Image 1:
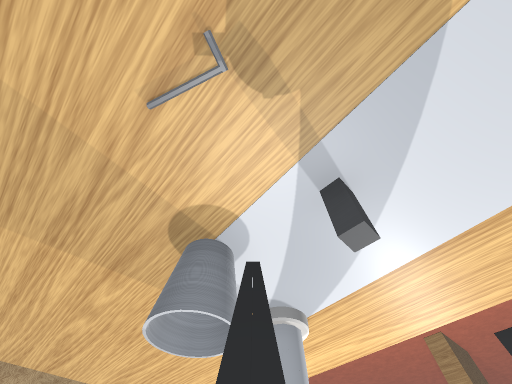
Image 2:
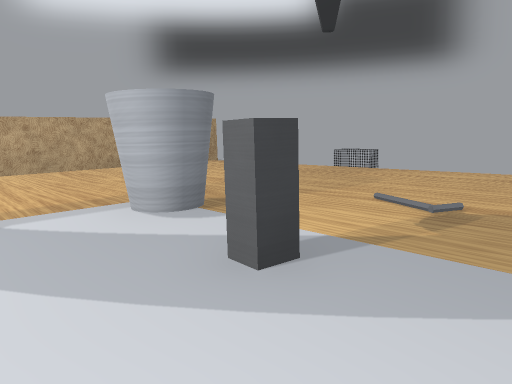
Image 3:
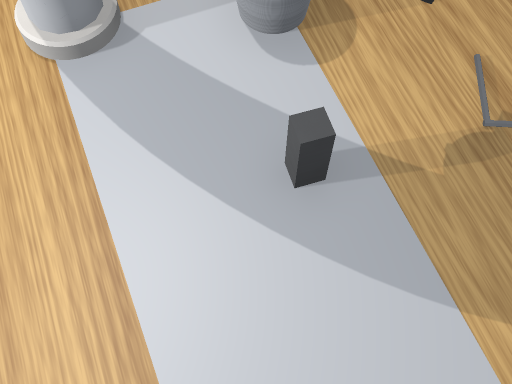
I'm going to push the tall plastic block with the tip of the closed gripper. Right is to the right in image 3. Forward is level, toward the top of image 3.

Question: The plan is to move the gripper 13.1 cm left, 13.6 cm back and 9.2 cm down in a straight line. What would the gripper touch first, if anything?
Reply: Nothing
